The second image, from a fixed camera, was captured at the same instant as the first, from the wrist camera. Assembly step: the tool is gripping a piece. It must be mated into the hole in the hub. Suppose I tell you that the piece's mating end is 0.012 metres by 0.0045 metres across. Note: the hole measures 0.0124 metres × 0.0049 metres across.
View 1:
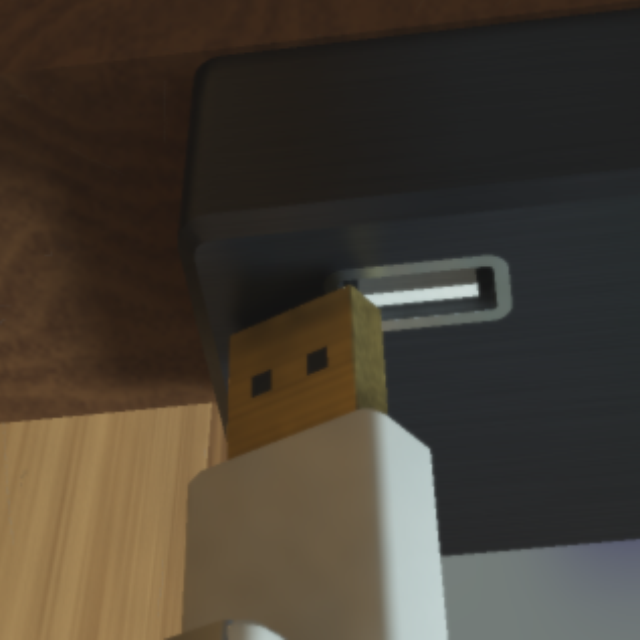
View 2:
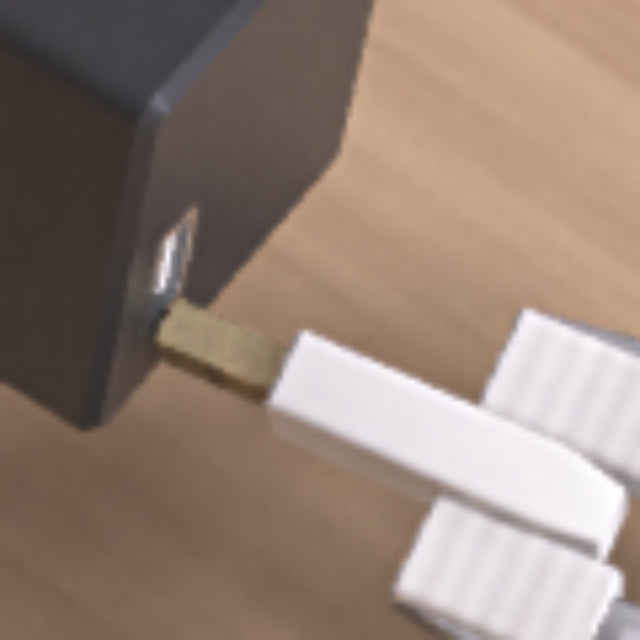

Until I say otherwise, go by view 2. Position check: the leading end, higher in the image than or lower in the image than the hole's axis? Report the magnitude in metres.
0.0047 m lower

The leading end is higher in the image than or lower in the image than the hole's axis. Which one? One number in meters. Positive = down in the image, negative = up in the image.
0.0047

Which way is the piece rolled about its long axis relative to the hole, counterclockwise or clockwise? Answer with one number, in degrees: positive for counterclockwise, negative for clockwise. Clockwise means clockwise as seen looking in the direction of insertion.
27

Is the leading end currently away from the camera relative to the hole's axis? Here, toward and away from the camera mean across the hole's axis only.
yes

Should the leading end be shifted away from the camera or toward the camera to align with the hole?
toward

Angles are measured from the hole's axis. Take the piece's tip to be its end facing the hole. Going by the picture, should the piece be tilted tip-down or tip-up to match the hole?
tip-up

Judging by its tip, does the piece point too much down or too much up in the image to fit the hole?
down

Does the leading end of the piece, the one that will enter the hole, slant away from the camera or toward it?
toward

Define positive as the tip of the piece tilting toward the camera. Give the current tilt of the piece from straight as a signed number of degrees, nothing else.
6
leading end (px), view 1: [304, 321]
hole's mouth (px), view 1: [418, 295]
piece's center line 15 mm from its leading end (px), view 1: [308, 500]
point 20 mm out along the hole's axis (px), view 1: [439, 513]
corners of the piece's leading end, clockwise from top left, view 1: [227, 334], [350, 281], [382, 308], [260, 359]
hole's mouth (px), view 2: [168, 271]
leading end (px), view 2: [168, 330]
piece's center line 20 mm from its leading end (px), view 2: [364, 417]
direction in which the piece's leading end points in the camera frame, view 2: [-0.89, -0.40, 0.21]
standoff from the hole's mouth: 0.0009 m
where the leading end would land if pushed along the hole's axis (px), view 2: [161, 325]
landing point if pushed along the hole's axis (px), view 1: [304, 313]

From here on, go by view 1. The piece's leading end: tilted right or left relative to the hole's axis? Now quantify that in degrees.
0°

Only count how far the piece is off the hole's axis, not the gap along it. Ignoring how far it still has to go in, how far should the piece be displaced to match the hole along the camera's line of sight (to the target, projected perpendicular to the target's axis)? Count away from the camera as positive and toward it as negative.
-1.5 mm
